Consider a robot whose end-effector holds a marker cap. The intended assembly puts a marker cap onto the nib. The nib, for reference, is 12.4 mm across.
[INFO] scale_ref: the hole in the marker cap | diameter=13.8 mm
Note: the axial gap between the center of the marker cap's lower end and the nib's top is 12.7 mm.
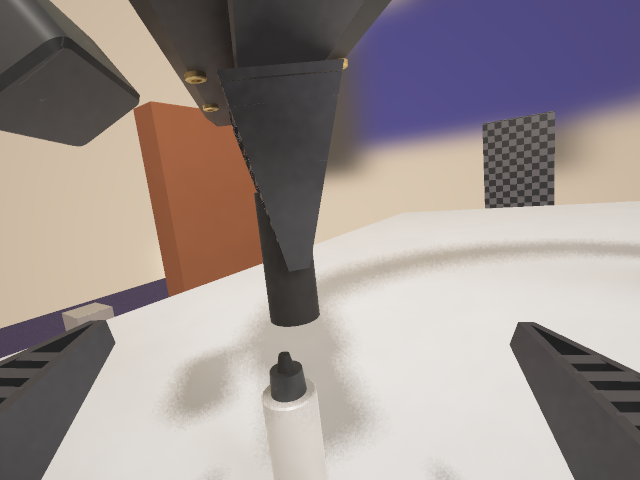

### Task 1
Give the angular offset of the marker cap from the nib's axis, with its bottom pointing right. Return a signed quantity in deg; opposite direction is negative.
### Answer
-1
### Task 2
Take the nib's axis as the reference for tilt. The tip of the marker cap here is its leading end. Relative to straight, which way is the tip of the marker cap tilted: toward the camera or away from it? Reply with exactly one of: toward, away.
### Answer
toward
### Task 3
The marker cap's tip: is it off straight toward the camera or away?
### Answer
Toward, by 2°.
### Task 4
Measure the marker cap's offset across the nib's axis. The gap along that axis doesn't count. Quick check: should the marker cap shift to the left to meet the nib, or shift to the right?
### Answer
It should shift to the left.
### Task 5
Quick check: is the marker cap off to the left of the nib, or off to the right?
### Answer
It's off to the right.
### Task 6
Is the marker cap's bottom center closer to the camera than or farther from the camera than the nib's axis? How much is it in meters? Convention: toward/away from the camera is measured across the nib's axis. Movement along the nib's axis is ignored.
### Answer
0.0016 m closer
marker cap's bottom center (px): (295, 317)
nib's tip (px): (283, 354)
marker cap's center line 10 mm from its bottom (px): (291, 288)
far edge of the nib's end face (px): (283, 351)
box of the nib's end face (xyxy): [278, 351, 289, 356]
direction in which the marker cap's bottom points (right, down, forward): [0.11, 0.99, 0.12]
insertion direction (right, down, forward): [0.11, 0.98, 0.16]
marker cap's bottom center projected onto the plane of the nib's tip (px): (300, 353)
